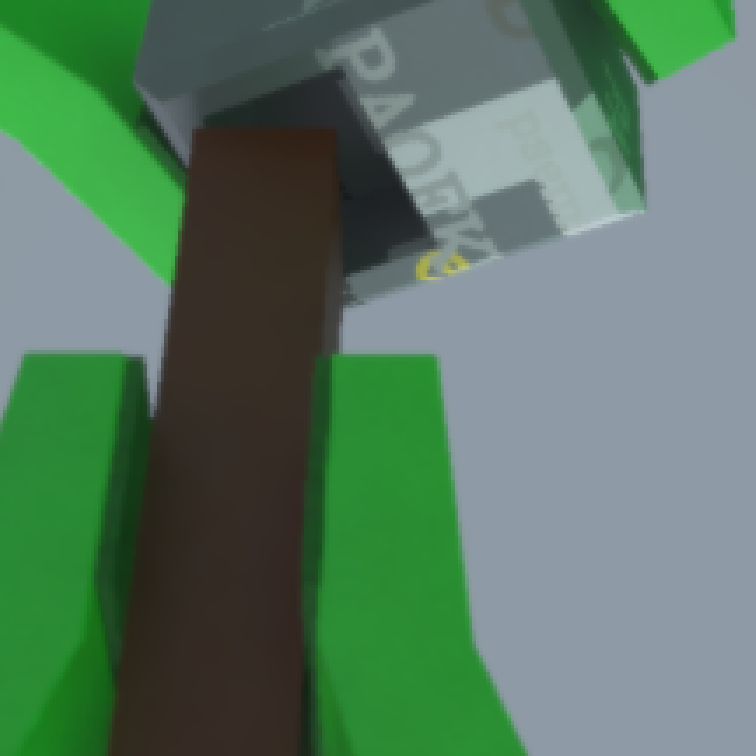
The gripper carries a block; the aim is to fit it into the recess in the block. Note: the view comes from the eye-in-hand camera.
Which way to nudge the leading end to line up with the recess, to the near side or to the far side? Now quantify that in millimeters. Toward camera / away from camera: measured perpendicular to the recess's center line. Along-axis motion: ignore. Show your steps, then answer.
Leading end at (271, 215), recess at (322, 183)
Gap along the axis ≈ 0.7 mm
Pushed straight in, it lands at (272, 209)
Its miss has a component of 32.8 px to the far side
Scale that way ≈ 11.24 px/mm
Offset = 32.8 / 11.24 = 2.9 mm
So: Near side, 2.9 mm

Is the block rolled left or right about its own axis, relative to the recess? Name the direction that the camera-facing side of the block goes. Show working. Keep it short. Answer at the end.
Across its leading end, its midline runs from (202, 214) to (340, 215)
Matched to the recess, that would run from (210, 236) to (333, 193)
So it's rolled about 24° right
So: Right

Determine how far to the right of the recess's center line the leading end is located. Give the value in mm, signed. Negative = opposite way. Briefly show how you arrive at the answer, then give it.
Leading end at (271, 215), recess at (322, 183)
Gap along the axis ≈ 0.7 mm
Pushed straight in, it lands at (272, 209)
Its miss has a component of 47.1 px left
Scale that way ≈ 13.97 px/mm
Offset = 47.1 / 13.97 = 3.4 mm
So: -3.4

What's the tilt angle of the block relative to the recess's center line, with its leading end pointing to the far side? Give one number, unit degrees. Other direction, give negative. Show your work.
If it were straight, the block would be seen about 37° from end-on
It's seen about 40° from end-on
Its rear end leans 40 - 37 = 3° to the far side, so its leading end points to the near side
So: -3

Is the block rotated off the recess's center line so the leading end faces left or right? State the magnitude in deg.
Left, 2 deg
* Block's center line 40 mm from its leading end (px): (230, 651)
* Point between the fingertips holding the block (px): (240, 464)
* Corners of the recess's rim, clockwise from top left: (200, 118), (341, 66), (440, 245), (306, 290)
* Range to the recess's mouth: 15.3 cm
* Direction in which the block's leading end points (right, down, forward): [0.01, -0.73, 0.69]
